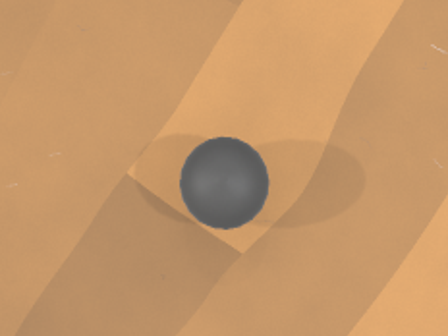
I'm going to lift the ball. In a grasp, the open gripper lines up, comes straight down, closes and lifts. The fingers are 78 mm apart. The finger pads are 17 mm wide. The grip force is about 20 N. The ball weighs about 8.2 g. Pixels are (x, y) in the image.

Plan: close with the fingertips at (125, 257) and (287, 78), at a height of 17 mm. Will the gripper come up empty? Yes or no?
No
